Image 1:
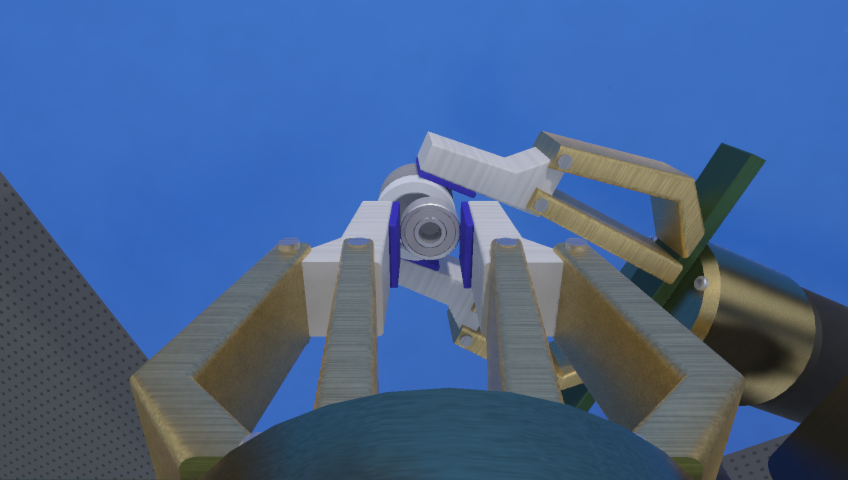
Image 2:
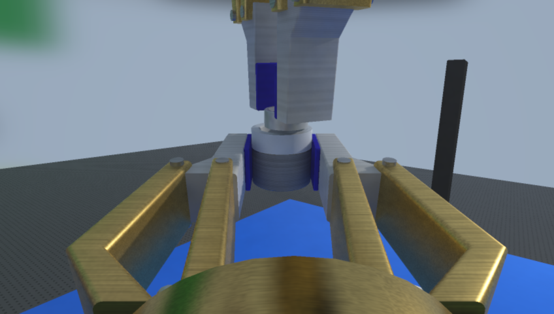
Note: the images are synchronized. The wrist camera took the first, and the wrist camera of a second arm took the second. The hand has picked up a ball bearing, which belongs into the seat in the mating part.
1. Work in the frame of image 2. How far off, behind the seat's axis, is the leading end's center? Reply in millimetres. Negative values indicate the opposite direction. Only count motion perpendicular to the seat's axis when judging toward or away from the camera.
-4.1

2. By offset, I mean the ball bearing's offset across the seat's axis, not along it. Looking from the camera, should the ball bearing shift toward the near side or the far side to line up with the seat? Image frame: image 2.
Far side

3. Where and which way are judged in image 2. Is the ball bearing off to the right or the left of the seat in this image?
The right

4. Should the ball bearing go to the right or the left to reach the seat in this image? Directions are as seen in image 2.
The left
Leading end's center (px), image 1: (429, 224)
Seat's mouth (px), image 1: (415, 222)
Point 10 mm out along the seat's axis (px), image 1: (414, 234)
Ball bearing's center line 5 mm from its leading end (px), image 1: (430, 230)
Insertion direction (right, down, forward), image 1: [0.00, -0.38, 0.92]
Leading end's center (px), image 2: (286, 125)
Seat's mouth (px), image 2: (281, 127)
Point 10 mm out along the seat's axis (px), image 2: (281, 104)
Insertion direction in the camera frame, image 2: [0.00, 0.95, 0.31]
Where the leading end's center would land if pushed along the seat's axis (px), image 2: (286, 130)
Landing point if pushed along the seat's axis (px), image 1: (429, 222)
